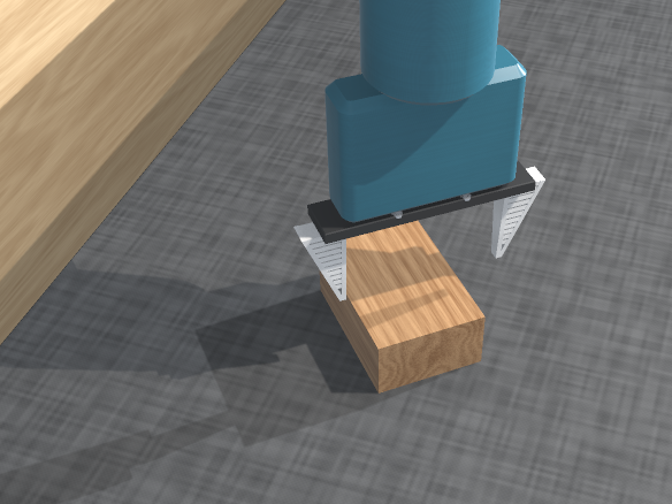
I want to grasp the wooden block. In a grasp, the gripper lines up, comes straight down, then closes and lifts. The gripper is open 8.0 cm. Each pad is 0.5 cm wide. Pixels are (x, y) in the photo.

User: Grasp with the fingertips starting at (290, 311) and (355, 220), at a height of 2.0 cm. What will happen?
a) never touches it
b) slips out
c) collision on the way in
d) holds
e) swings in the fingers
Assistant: b
